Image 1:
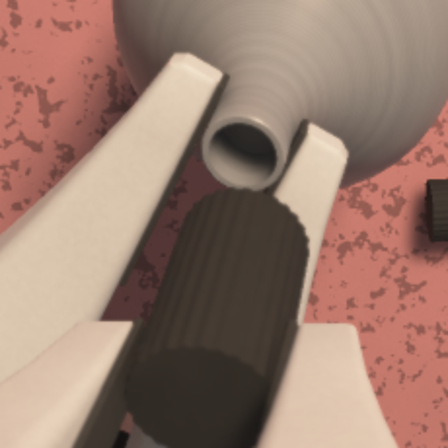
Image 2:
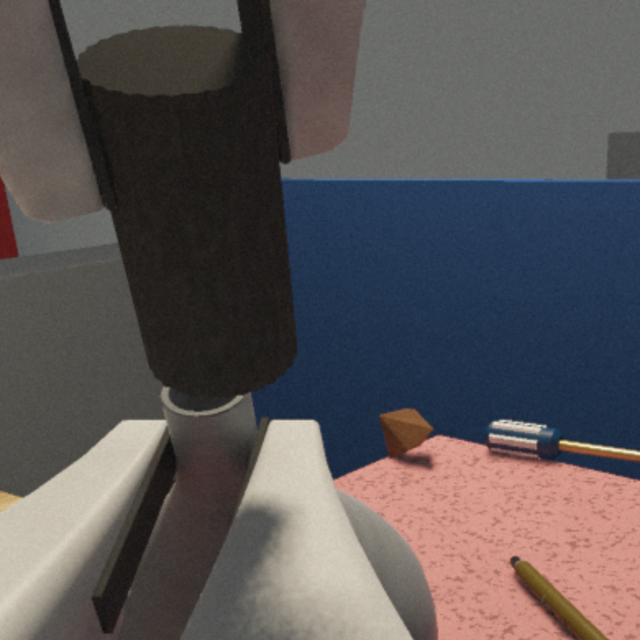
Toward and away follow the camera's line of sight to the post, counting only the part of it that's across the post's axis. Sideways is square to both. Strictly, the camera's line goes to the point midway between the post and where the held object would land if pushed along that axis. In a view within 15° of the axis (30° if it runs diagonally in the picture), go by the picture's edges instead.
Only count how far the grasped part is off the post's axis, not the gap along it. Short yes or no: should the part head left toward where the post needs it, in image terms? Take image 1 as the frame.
Yes
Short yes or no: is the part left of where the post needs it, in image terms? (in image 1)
No
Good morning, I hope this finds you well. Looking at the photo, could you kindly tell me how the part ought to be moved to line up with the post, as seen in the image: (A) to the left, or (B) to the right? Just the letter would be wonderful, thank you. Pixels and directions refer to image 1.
A
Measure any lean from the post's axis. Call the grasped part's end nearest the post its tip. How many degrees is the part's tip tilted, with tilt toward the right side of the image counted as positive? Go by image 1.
-2°
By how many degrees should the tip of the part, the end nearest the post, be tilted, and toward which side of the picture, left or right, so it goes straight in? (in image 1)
2° to the right
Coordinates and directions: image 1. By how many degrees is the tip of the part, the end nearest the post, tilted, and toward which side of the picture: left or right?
2° to the left
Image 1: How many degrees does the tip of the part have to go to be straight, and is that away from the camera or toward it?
2°, away from the camera
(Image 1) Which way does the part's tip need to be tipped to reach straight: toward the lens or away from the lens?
Away from the lens, by 2°.
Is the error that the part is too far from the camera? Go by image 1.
Yes
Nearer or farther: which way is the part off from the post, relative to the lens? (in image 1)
Farther
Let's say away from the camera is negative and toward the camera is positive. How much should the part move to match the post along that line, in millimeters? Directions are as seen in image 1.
+6 mm
